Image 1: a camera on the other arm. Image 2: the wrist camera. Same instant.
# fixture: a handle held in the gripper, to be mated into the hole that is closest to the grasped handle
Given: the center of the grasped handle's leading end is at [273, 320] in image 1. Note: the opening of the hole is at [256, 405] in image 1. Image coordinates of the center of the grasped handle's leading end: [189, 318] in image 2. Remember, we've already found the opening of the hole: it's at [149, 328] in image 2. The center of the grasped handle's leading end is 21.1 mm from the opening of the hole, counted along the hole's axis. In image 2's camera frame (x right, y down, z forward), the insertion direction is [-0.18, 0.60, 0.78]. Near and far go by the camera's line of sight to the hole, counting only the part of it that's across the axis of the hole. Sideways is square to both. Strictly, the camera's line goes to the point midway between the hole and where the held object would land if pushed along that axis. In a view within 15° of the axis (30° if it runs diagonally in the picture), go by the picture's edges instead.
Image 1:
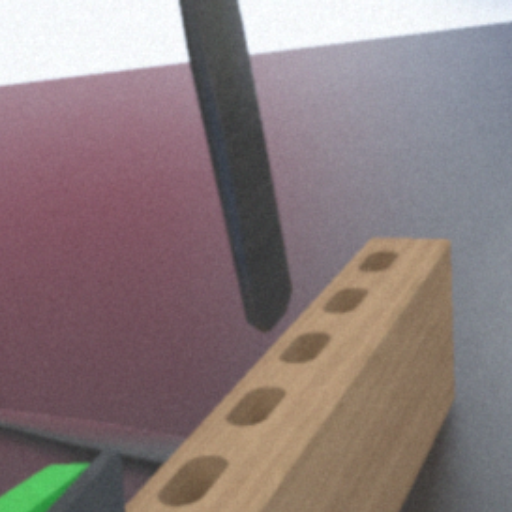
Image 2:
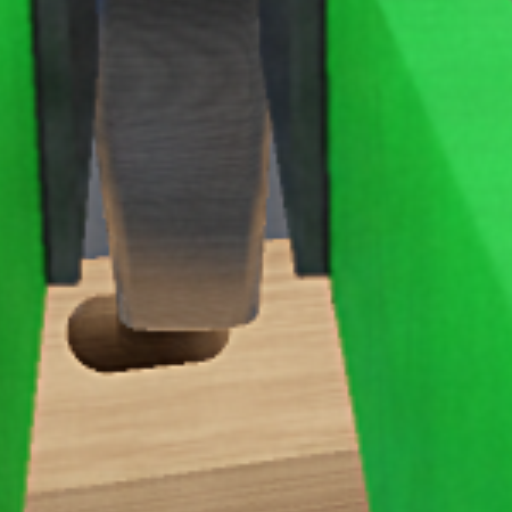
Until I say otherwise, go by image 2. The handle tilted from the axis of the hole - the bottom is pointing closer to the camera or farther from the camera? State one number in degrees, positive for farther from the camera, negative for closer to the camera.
9

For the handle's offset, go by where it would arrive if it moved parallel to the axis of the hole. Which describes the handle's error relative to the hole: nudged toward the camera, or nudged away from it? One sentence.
It's nudged toward the camera.

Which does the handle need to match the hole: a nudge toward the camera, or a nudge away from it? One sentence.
It needs a nudge away from the camera.

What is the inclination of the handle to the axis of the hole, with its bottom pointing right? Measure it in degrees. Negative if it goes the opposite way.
10

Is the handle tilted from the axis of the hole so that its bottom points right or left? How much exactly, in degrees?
10° right

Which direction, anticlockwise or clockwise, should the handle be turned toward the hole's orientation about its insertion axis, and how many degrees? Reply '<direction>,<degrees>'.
anticlockwise,9
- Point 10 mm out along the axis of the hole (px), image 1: [251, 365]
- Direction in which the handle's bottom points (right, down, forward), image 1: [0.15, 0.75, 0.64]
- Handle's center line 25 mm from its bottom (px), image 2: [186, 236]
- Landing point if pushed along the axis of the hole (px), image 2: [153, 383]
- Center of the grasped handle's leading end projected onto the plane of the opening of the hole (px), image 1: [282, 409]

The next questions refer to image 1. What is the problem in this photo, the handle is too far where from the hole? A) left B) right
B

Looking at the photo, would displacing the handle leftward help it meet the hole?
Yes

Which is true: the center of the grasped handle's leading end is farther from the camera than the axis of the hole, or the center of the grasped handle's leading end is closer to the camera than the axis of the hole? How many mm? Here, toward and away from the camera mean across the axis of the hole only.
3.5 mm closer
